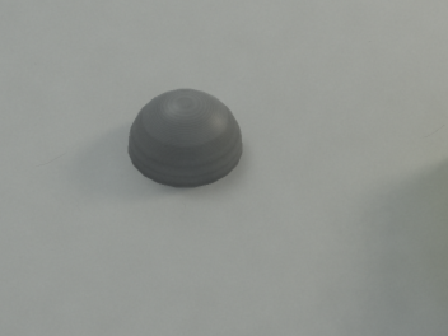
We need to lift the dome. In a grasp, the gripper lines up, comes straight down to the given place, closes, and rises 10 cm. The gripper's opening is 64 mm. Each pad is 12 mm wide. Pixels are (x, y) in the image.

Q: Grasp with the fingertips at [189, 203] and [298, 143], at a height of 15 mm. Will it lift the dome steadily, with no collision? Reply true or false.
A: false
